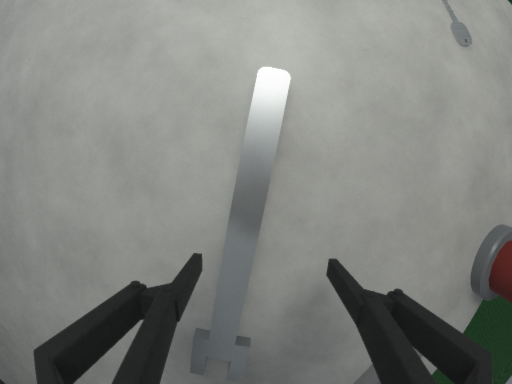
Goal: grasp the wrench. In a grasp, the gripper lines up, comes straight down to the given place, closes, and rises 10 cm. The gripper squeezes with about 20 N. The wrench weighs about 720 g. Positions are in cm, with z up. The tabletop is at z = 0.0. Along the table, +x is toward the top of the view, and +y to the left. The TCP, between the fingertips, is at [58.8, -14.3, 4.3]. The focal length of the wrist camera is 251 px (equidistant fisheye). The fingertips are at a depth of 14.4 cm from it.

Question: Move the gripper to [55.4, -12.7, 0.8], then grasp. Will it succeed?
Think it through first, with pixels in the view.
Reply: Open fingertips: [194, 282] and [291, 287]
Their height above the table: 0.8 cm
Way in: clear.
The fingers overlap it by 0.6 cm from their tips.
Width at the pads: 2.3 cm
Once gripped, the pads press on it about 5° from head-on.
Weight: about 720 g
Center of mass: [235, 269], 1.4 cm horizontally from the middle of where it's gripped
The pads can hold that.
Answer: Yes
